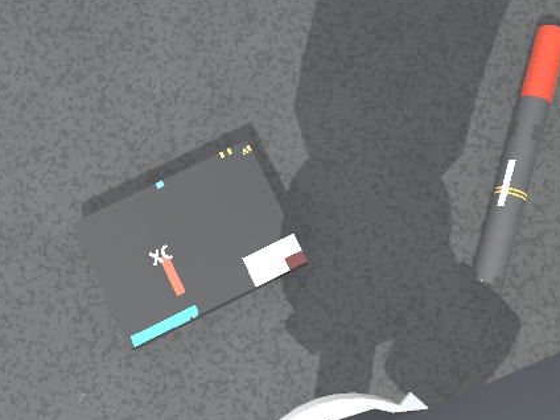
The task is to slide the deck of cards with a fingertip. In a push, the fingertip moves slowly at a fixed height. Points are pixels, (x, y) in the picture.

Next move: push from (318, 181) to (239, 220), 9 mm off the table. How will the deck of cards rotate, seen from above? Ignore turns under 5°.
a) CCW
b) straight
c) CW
b

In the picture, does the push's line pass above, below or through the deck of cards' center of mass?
Through it

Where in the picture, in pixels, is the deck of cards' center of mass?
(191, 244)

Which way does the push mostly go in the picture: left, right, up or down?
left
